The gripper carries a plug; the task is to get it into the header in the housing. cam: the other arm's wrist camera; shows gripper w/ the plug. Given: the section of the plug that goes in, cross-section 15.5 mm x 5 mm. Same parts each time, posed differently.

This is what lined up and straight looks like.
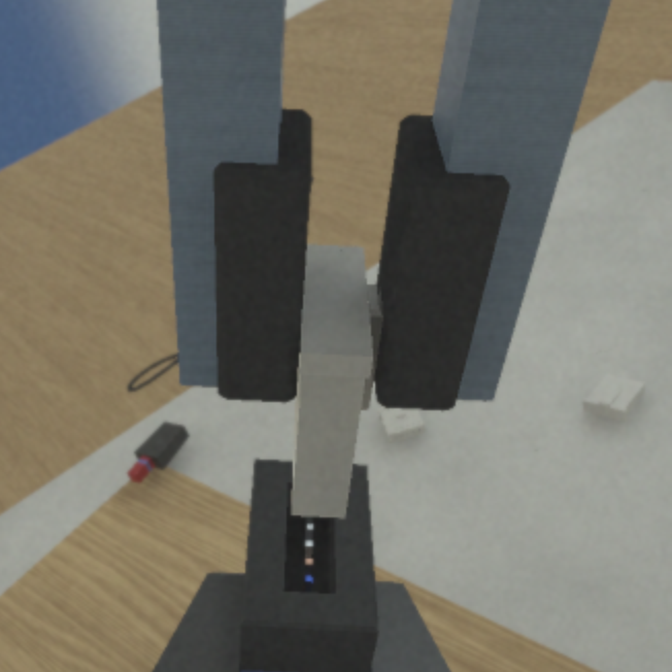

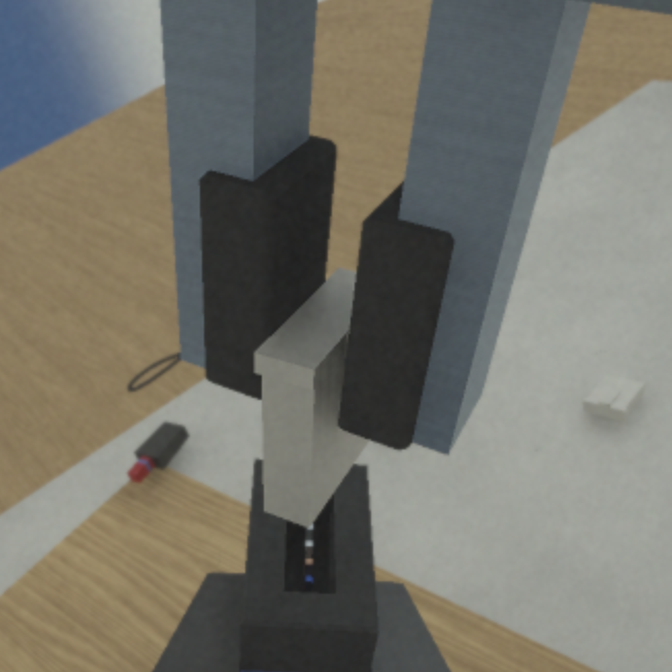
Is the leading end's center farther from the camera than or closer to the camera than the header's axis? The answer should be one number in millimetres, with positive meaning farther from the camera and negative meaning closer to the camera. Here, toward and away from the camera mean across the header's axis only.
1.7
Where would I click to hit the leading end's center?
(319, 475)
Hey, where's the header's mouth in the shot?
(310, 534)
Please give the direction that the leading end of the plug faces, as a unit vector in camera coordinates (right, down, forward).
[0.01, 0.75, 0.66]

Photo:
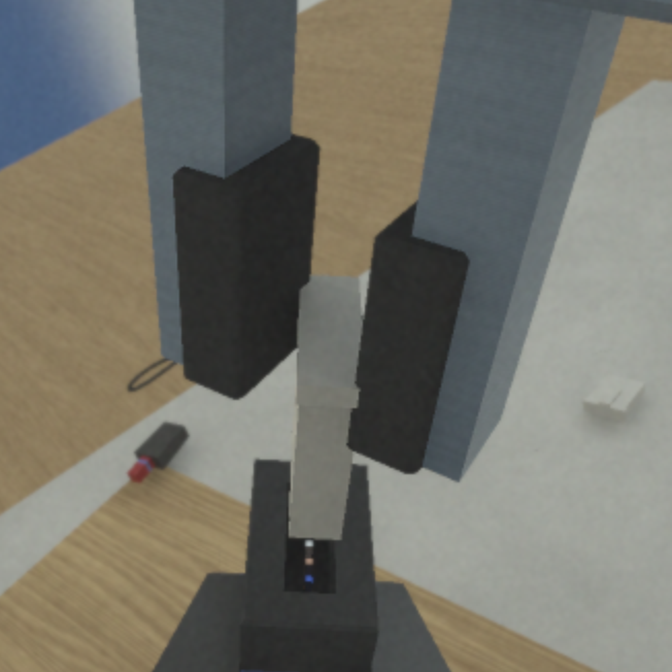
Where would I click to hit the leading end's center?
(314, 483)
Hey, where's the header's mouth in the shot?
(310, 534)
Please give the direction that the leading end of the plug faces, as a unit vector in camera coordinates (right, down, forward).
[-0.03, 0.72, 0.70]

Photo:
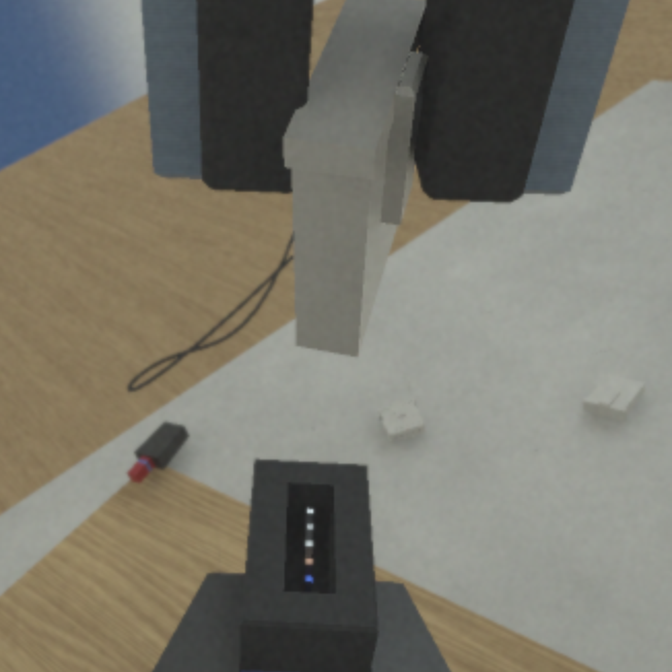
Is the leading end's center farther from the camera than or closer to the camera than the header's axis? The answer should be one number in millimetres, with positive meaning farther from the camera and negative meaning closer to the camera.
1.2
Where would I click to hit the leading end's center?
(348, 286)
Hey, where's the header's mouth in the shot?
(310, 534)
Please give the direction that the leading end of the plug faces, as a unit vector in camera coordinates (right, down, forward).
[0.05, 0.54, 0.84]

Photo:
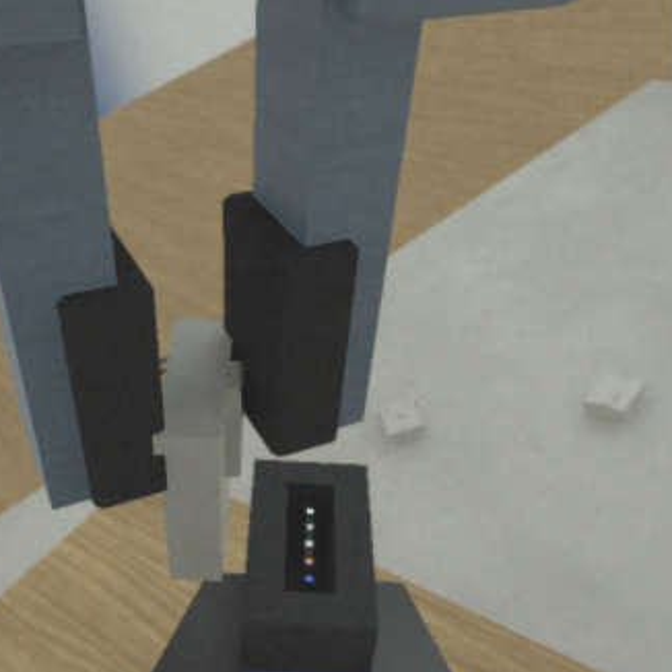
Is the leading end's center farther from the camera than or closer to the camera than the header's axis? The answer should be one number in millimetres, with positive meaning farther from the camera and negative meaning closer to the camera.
-2.8
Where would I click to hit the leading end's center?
(202, 523)
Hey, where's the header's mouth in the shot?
(310, 534)
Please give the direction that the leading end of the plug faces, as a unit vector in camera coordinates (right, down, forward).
[-0.03, 0.72, 0.69]

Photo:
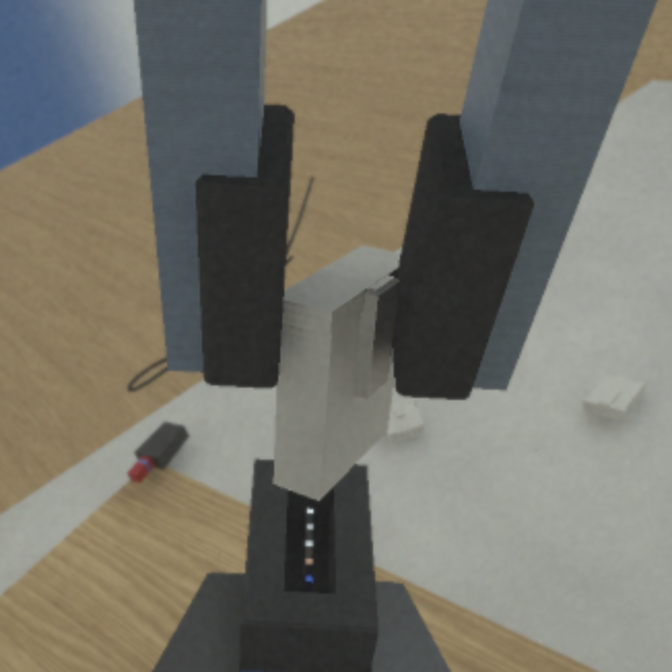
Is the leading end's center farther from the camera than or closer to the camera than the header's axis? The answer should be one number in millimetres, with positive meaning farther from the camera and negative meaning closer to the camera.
1.3
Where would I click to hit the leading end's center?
(333, 458)
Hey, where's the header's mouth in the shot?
(310, 534)
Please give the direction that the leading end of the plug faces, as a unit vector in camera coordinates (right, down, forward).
[-0.02, 0.83, 0.55]
